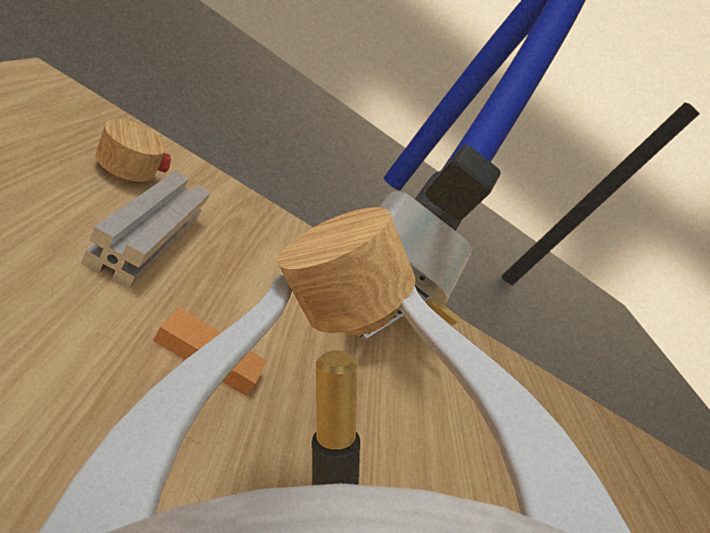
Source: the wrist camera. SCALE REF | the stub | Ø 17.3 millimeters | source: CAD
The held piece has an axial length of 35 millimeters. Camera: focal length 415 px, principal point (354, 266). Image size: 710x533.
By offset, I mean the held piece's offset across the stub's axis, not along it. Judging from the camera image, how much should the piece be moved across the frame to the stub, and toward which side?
12.5 mm toward the left
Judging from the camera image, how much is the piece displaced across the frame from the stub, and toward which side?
12.5 mm toward the right
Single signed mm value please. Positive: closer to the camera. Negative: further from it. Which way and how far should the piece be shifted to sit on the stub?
-6.9
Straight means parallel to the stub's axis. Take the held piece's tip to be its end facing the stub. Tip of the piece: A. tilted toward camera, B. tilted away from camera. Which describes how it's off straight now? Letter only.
B
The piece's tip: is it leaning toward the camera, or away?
away
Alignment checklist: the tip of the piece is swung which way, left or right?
right
